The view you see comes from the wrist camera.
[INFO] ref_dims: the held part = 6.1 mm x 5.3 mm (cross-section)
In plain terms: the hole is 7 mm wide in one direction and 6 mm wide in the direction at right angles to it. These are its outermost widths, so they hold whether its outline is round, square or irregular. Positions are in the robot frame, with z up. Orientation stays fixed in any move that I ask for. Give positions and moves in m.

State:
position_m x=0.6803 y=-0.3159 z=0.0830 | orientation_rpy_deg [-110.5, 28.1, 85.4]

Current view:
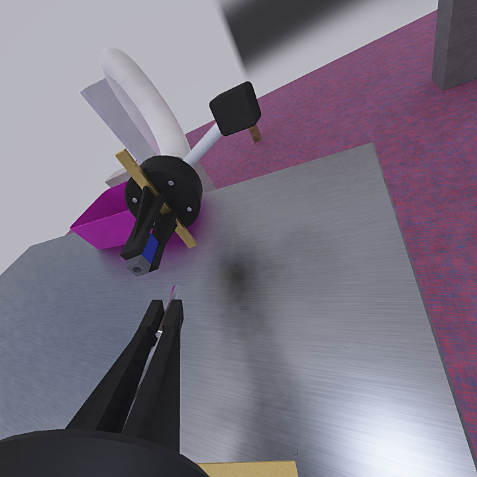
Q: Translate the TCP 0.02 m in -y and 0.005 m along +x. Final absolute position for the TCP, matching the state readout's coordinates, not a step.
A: x=0.6853 y=-0.3359 z=0.0830
